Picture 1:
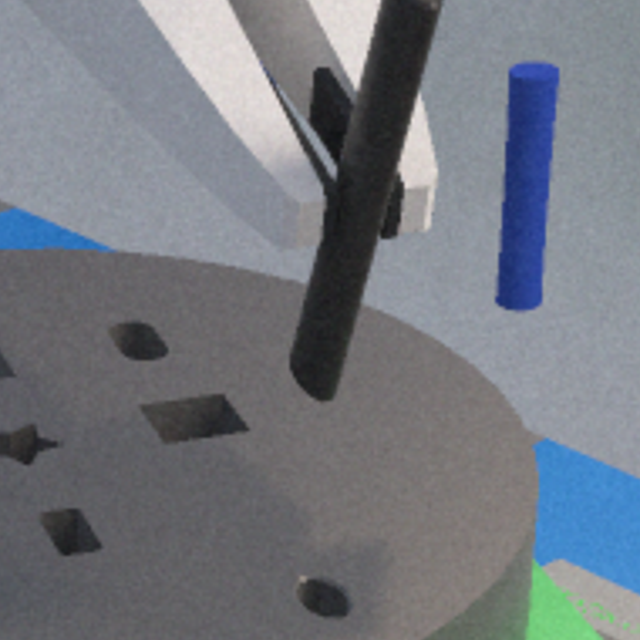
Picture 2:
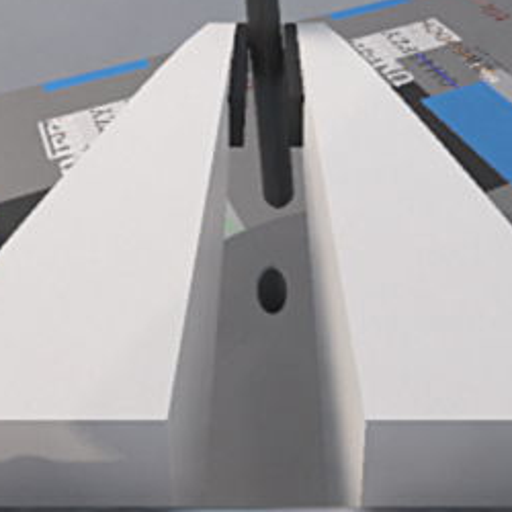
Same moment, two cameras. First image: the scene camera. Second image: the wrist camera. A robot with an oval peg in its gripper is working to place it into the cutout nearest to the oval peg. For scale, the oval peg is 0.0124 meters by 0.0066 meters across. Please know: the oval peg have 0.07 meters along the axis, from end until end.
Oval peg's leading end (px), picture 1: (312, 377)
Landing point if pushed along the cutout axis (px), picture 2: (277, 306)
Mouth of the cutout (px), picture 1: (323, 596)
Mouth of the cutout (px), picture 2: (272, 288)
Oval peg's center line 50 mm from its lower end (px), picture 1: (385, 100)
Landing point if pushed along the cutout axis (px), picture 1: (305, 582)
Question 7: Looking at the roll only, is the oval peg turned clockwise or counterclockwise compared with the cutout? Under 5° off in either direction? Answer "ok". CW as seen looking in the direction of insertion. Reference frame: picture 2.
ok
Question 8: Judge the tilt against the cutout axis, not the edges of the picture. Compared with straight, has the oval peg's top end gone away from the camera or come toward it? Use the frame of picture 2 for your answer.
Away
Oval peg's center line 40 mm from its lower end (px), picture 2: (262, 5)
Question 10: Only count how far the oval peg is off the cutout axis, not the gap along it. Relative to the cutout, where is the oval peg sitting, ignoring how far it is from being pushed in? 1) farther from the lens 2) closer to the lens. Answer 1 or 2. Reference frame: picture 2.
2
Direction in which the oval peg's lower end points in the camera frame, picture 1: [-0.10, 0.67, 0.74]
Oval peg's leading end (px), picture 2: (278, 194)
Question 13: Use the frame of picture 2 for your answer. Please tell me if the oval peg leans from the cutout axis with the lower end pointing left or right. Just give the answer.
Right
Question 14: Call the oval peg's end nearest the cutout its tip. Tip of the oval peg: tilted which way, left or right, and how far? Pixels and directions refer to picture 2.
5° to the right
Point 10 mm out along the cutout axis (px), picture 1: (325, 539)
